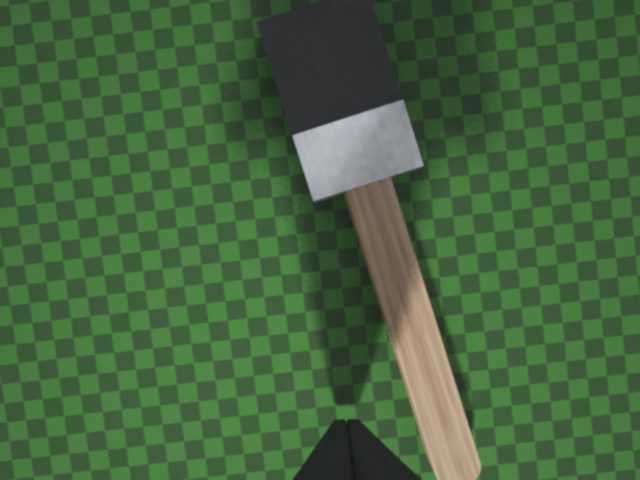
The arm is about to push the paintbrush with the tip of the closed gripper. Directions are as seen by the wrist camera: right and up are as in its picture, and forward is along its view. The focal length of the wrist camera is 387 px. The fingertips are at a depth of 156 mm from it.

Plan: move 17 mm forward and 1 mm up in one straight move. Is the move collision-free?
No

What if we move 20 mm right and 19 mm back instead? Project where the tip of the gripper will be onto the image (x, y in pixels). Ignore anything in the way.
(406, 453)
